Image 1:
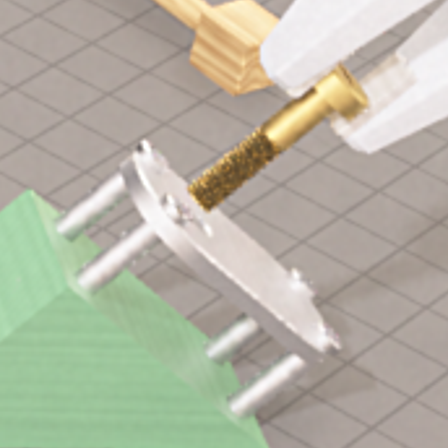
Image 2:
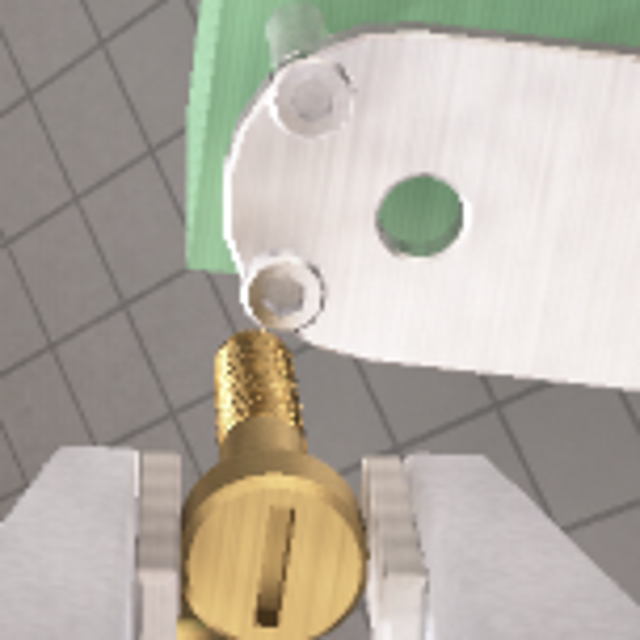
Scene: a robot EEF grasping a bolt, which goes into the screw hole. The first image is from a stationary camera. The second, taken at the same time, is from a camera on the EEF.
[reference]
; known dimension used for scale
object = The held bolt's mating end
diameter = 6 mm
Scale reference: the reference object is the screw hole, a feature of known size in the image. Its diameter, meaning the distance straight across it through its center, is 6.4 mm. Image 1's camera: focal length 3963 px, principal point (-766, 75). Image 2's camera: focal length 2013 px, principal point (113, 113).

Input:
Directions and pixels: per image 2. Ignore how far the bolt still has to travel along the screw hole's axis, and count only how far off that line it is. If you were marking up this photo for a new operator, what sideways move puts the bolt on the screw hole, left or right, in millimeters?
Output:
Right, 14.4 mm
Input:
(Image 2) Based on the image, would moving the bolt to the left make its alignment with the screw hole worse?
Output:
Yes
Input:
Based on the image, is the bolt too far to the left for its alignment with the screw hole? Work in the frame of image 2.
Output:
Yes
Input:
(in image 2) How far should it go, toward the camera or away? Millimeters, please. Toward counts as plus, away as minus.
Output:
+6.8 mm
